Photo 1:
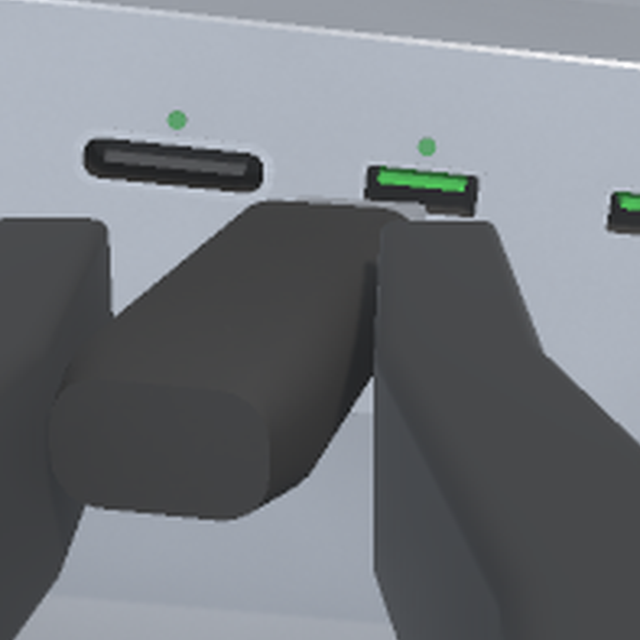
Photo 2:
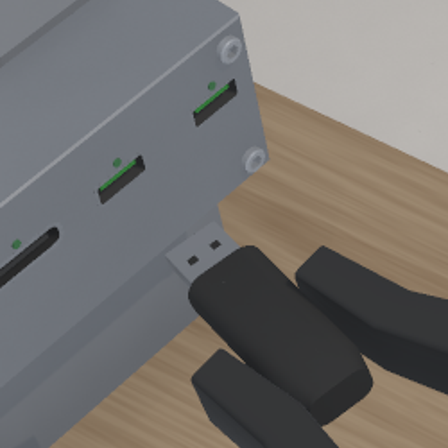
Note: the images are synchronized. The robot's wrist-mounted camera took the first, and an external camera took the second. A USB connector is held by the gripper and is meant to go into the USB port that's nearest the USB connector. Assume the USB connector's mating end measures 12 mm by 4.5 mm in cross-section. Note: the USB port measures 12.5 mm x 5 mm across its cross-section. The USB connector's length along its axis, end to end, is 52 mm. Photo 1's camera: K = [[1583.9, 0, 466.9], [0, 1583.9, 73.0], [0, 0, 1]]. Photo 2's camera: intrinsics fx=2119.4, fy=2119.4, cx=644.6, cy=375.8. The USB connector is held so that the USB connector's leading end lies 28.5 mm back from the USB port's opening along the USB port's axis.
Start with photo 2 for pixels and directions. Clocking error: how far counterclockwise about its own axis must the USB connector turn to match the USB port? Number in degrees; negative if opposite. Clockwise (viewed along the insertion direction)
-6

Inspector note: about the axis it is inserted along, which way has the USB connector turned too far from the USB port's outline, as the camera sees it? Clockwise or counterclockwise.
counterclockwise

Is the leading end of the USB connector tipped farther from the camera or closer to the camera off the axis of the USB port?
farther

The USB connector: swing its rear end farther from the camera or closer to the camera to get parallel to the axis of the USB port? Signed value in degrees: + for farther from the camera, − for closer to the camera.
+10

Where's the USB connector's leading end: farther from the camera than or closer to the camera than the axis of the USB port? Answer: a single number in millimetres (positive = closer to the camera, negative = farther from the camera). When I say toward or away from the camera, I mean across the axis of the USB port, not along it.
+9.1

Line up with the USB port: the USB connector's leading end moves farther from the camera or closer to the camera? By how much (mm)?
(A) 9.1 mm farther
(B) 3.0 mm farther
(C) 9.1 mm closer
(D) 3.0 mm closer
A

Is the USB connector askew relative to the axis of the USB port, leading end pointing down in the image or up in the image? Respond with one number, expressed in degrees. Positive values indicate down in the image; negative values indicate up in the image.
-9

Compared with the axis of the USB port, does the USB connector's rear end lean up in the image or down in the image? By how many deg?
9° down
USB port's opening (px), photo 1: [421, 191]
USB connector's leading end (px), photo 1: [361, 223]
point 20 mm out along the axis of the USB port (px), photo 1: [422, 263]
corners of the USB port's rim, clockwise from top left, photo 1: [367, 164], [480, 176], [474, 218], [362, 206]
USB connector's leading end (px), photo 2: [192, 244]
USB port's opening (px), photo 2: [121, 179]
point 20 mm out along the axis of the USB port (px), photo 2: [190, 225]
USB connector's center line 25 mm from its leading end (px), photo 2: [261, 315]
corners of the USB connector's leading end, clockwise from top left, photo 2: [163, 254], [213, 219], [220, 233], [170, 268]
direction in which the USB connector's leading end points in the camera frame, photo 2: [-0.64, -0.57, 0.51]
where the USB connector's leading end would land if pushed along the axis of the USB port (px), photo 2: [91, 175]
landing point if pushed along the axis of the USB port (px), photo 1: [369, 125]
